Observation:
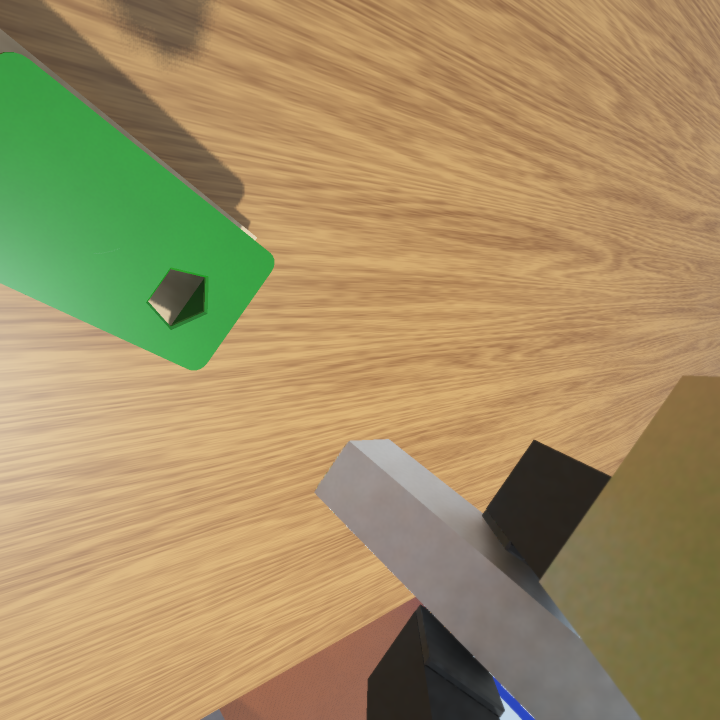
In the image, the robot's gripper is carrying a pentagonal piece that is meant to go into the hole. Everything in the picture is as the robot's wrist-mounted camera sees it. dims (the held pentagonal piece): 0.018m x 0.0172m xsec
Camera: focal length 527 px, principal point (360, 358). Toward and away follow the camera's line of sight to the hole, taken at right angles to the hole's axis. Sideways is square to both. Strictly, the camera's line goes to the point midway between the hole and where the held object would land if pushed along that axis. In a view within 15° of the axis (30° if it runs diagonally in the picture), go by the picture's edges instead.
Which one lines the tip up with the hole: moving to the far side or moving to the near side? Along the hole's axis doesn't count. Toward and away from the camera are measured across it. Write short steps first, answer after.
Tip at (352, 472), hole at (181, 298)
Gap along the axis ≈ 88.5 mm
Pushed straight in, it lands at (167, 301)
Its miss has a component of 7.7 px to the near side
Scale that way ≈ 3.0 px/mm
Offset = 7.7 / 3.0 = 2.6 mm
Final answer: Far side
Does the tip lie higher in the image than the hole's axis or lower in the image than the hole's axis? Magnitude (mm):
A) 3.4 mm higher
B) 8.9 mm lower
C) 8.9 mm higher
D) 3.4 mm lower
D
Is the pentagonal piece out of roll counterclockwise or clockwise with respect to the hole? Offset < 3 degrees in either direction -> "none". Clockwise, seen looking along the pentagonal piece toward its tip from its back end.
none
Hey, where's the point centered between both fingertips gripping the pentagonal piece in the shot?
(481, 581)
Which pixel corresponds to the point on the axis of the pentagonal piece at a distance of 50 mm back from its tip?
(592, 691)
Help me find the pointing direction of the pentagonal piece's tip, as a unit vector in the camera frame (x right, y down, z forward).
[-0.64, -0.43, 0.64]
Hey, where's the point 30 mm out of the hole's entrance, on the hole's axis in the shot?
(228, 339)
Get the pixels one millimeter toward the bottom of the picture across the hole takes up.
3.3
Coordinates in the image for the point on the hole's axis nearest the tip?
(369, 463)
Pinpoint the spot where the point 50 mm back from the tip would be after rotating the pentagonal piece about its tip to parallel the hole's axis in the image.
(590, 693)
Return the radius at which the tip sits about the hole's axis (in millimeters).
4.3 mm
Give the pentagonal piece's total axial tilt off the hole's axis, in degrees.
0 degrees
